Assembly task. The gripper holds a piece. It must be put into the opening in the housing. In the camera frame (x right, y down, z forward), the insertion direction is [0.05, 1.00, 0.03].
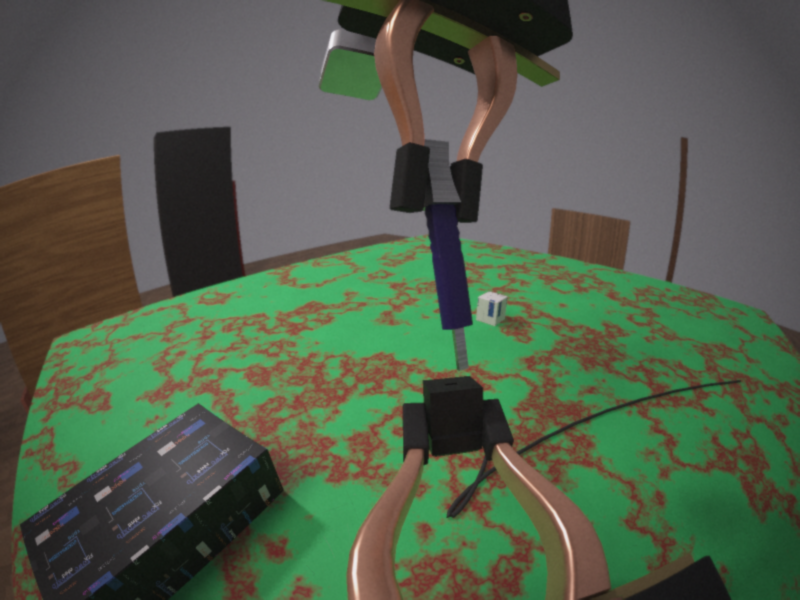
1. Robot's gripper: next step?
Swing the piece's rear end 5° right, pivoting on its tip. Turn it 19° clockwise, as seen from its rear end. Move the piece 4 mm left and 2 mm away from the camera. Then slide it straight in.
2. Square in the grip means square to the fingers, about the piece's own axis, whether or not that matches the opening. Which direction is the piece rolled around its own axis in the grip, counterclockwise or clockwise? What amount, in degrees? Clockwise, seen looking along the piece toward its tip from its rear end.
Hard to tell from this view: probably between 31° clockwise and 11° counterclockwise. I'd look again from closer, or from another side.
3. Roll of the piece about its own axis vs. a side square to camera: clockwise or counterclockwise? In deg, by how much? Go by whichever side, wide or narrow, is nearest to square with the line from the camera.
Unclear from this view: probably between 1° counterclockwise and 43° counterclockwise. A closer look or another angle would help.
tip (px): [462, 369]
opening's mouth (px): [451, 383]
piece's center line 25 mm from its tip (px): [453, 294]
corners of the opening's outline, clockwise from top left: [444, 383], [456, 382], [458, 384], [446, 385]
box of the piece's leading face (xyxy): [456, 367, 468, 370]
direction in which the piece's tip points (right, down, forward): [0.15, 0.99, 0.04]
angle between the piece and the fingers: 16°
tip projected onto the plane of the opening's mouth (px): [463, 384]
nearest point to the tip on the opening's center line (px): [451, 368]
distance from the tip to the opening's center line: 4 mm
